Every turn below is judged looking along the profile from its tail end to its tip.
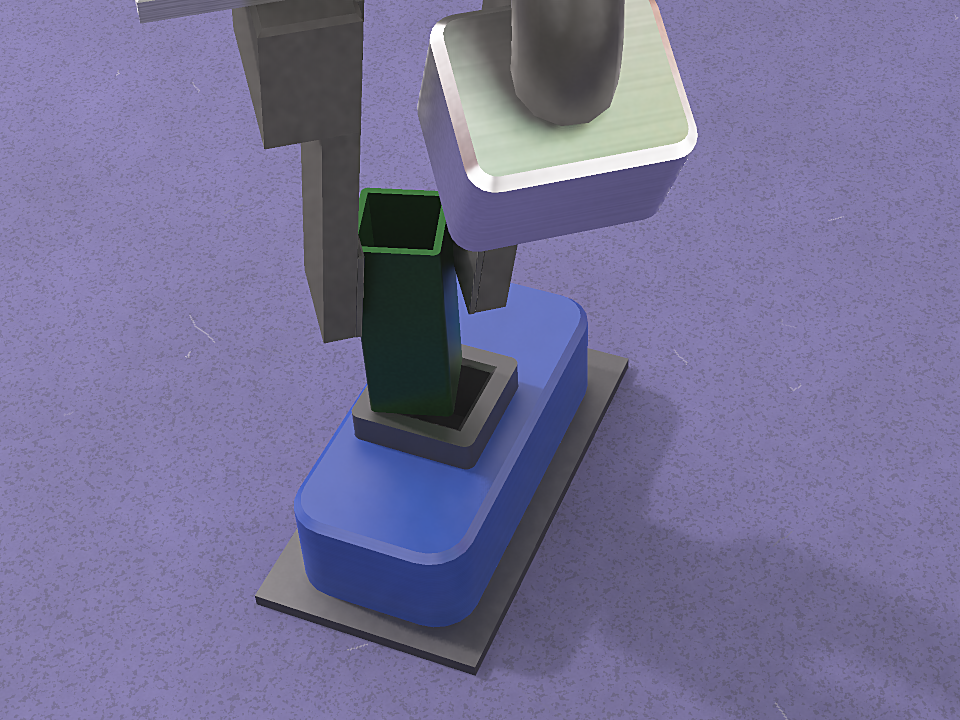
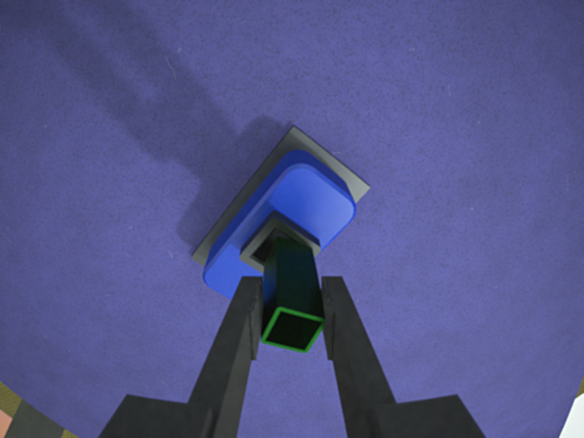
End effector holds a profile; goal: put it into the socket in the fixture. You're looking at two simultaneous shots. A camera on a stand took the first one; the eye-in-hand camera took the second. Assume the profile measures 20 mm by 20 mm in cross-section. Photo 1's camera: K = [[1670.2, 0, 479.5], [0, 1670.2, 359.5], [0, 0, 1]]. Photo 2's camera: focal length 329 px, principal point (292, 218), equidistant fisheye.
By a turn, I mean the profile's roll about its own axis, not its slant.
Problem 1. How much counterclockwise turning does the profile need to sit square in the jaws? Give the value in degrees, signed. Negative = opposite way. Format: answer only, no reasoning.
22
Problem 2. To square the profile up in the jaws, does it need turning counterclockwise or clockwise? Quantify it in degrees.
22° counterclockwise
